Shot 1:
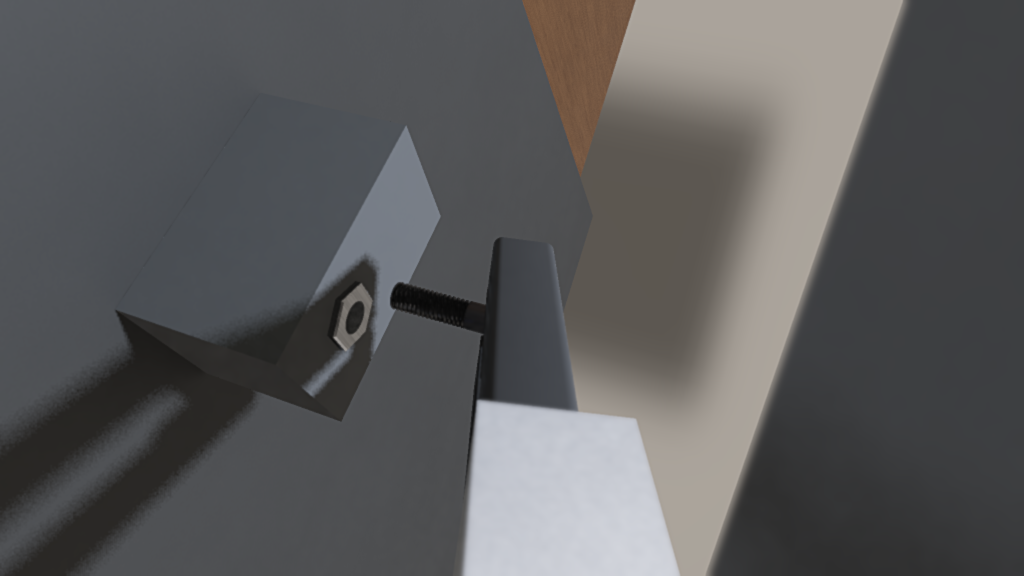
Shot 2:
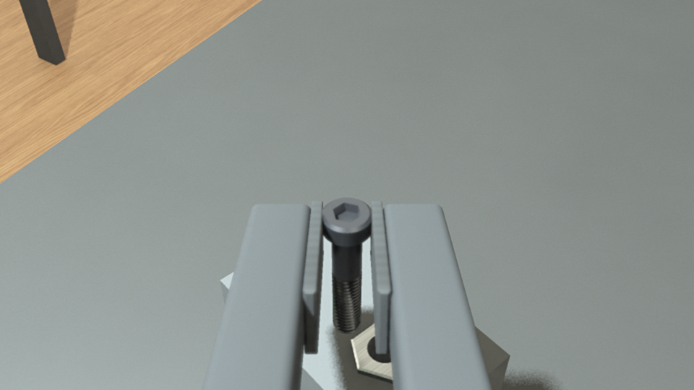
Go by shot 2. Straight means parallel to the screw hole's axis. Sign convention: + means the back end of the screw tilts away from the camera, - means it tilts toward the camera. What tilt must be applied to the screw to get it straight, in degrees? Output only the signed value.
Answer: -2.5
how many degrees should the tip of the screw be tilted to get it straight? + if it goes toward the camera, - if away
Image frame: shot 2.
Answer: -2.5°
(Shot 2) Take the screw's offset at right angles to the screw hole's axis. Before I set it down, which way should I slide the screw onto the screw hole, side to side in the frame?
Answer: Right
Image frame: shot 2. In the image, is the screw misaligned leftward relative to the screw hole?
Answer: Yes
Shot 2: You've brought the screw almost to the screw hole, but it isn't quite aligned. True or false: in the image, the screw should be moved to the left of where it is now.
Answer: False
